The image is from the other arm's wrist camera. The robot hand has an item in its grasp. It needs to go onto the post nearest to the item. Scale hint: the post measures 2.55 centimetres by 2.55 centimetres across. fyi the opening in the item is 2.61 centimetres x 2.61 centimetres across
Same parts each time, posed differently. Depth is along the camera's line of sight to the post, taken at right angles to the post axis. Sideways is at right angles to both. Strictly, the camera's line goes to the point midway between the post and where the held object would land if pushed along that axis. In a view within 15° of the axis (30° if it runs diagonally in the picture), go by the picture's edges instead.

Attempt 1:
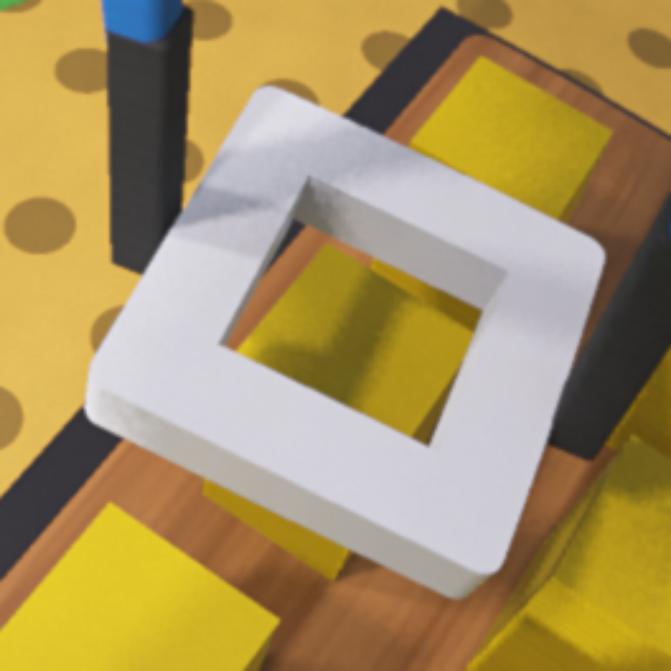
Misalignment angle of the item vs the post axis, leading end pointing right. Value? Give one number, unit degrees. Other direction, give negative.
-5

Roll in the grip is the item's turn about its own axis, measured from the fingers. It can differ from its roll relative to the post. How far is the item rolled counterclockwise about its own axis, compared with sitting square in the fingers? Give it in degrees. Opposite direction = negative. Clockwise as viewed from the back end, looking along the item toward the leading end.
0

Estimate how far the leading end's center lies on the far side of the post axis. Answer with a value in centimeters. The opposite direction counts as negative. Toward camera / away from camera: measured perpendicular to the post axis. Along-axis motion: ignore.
-1.1
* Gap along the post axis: 1.8 cm

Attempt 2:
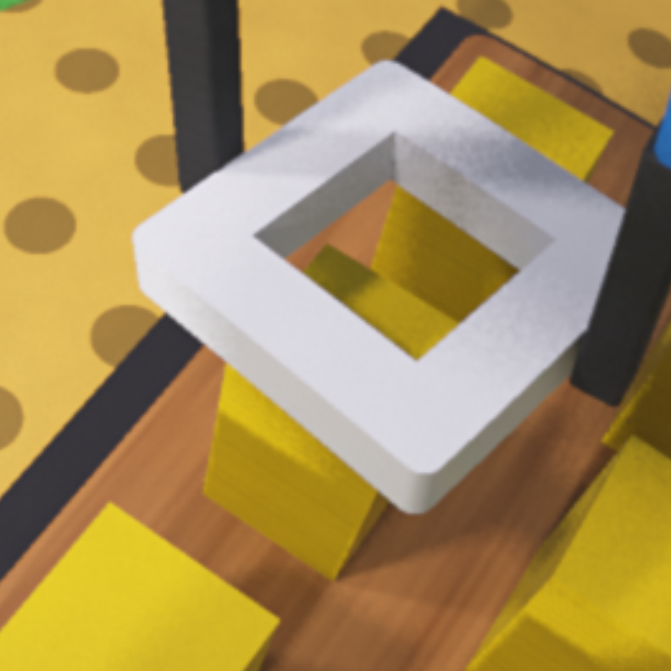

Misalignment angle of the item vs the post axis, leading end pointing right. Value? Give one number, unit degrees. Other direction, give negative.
8

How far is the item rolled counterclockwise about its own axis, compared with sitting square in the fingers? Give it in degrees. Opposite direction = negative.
-12

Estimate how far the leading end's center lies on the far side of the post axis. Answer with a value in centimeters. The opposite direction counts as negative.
0.1
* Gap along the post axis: 1.5 cm

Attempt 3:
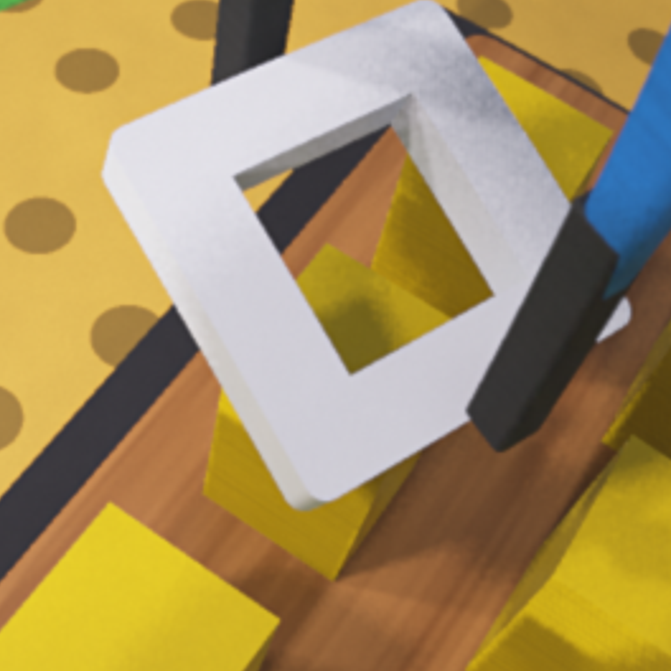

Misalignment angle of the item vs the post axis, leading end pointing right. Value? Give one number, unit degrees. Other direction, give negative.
-11

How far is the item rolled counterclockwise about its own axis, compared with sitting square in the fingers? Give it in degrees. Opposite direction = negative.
-1

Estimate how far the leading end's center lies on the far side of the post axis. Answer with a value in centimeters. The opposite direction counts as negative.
0.0
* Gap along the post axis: 2.0 cm

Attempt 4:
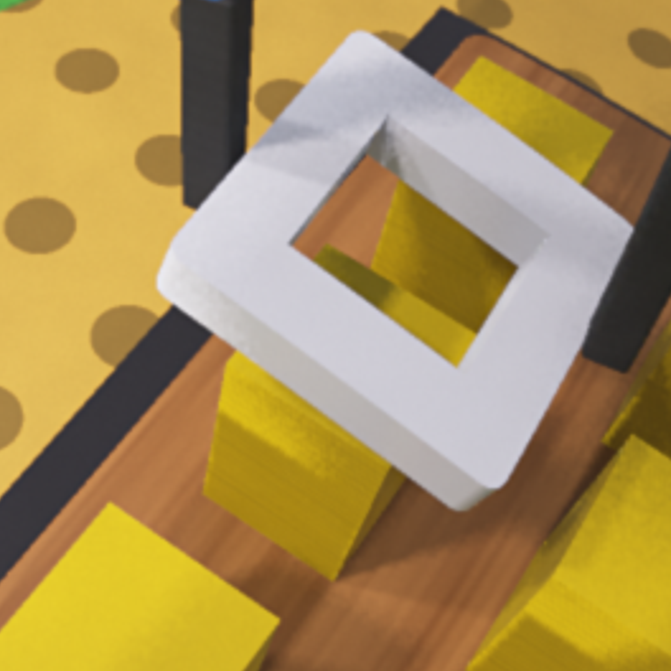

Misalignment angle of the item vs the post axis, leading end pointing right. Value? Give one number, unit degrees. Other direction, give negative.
-11

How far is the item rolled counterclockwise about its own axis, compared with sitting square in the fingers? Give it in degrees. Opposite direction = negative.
-9

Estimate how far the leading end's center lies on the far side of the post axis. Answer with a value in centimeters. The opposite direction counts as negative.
0.6
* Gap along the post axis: 1.1 cm

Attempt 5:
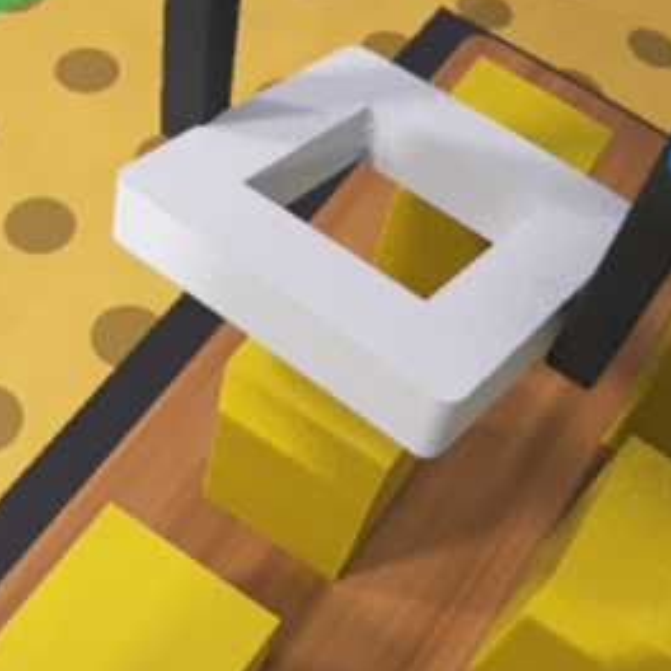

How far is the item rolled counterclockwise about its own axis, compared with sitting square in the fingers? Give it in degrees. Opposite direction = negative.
-9

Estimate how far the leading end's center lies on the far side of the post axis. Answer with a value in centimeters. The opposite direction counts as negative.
0.2
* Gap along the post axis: 2.0 cm

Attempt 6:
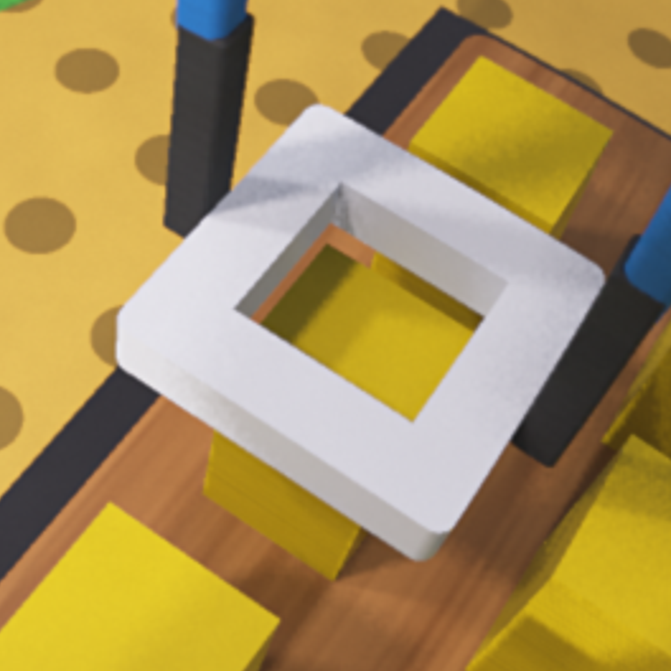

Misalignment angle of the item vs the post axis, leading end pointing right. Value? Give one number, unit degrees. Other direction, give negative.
0

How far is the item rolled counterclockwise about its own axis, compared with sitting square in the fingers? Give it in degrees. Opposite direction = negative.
0

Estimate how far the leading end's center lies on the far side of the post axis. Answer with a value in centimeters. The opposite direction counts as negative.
0.0
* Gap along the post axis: 0.4 cm

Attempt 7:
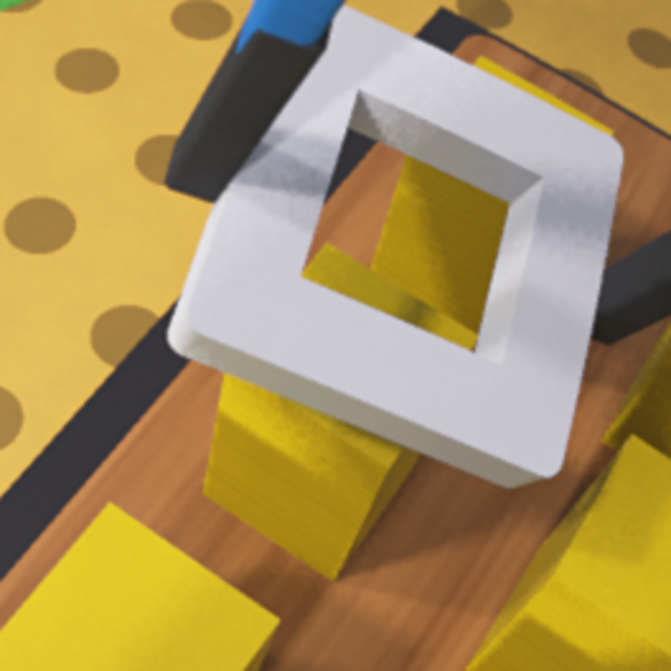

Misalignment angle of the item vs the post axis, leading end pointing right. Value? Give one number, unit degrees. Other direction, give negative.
-16

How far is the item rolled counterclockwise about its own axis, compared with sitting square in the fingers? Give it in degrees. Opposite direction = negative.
-5

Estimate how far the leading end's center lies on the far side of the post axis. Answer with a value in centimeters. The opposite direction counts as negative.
0.4
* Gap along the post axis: 1.9 cm

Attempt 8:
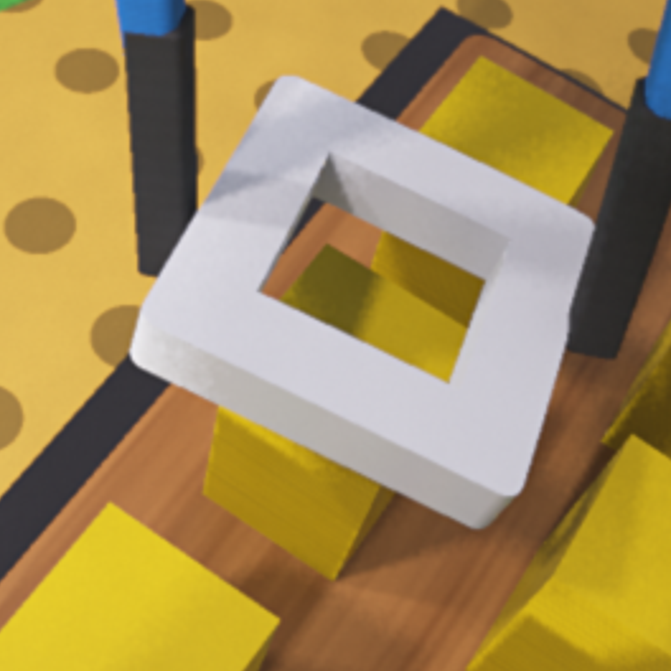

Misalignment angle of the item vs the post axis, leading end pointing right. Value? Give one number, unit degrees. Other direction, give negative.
-6

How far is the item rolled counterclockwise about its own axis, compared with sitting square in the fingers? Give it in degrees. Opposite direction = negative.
-10

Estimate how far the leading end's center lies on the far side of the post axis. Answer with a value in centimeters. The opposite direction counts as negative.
0.0
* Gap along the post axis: 1.0 cm
